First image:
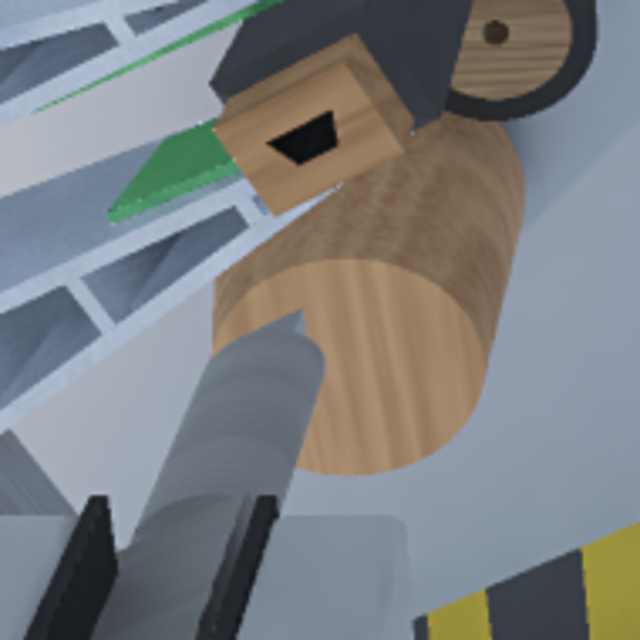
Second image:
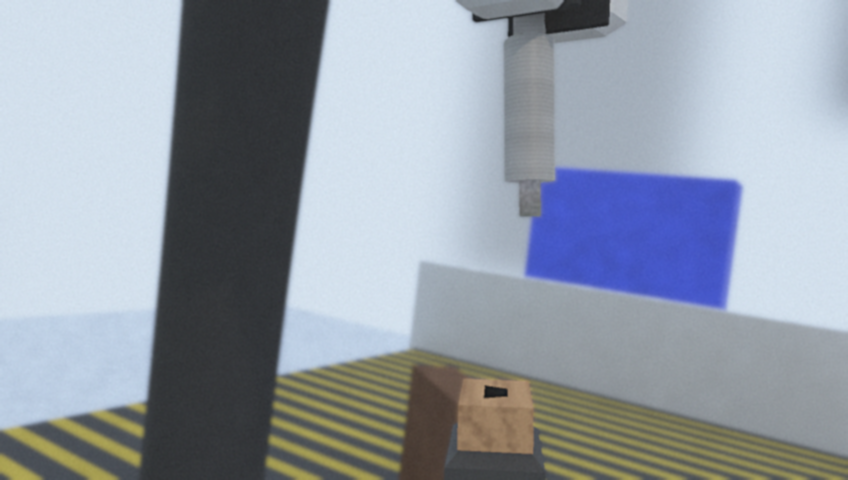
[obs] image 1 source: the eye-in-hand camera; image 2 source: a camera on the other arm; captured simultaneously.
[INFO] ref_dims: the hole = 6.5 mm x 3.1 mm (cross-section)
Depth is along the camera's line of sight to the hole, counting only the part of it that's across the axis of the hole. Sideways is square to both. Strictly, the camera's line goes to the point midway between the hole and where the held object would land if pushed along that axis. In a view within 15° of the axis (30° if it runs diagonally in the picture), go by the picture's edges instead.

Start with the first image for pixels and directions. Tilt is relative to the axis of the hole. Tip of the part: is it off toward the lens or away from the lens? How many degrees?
Away from the lens, 2°
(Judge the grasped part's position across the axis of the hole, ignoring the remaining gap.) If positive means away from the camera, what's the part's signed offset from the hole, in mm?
+3 mm
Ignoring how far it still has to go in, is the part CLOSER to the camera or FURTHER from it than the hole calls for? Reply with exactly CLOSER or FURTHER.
FURTHER
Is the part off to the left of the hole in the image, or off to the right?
It's off to the right.
